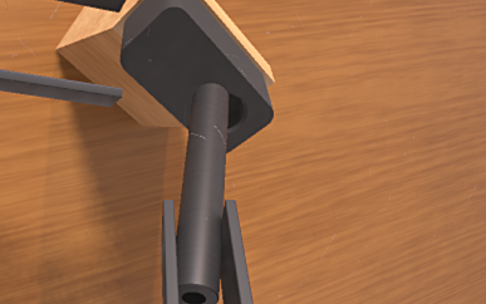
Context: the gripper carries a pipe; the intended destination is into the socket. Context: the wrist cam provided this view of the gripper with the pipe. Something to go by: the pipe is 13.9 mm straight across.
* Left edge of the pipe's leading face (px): [192, 101]
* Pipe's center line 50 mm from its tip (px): [202, 194]
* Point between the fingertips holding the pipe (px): [196, 226]
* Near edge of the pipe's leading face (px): [208, 83]
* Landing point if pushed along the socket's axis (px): [208, 80]
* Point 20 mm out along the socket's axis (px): [228, 141]
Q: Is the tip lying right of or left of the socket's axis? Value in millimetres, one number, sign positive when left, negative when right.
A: +4.3
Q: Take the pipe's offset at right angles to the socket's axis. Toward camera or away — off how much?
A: 16.4 mm toward the camera.
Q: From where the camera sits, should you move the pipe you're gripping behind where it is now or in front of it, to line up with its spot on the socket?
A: Behind
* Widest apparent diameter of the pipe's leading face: 36 px
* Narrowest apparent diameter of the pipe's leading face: 30 px
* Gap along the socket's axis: 13.7 mm
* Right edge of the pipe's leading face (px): [228, 96]
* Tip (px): [210, 99]
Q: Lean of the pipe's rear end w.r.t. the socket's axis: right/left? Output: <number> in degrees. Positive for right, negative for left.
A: -7.5
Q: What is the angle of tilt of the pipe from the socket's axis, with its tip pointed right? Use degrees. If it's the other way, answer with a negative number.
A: +7.5
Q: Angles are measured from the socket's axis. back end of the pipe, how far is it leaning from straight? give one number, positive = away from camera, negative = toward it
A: +4.5°
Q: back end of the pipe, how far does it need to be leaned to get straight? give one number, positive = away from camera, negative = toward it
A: -4.5°
